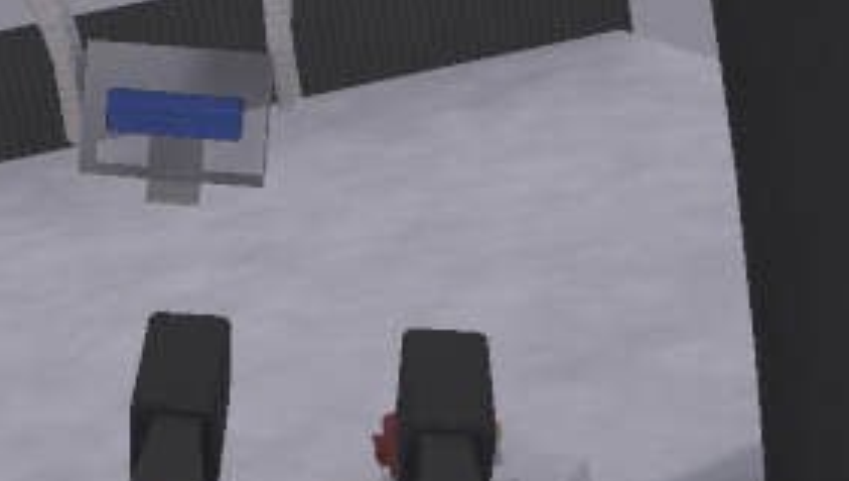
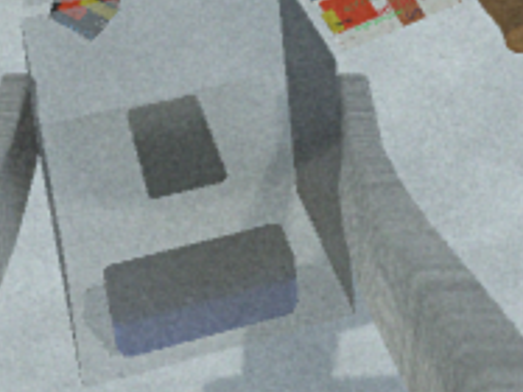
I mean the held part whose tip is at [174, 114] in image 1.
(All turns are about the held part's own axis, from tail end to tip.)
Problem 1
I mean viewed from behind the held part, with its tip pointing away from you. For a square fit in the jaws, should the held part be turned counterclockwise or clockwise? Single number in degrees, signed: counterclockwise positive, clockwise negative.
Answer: -14

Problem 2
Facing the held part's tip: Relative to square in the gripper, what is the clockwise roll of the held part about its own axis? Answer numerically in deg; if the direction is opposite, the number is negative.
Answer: 14

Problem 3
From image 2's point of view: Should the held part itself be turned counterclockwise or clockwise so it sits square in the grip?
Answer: clockwise
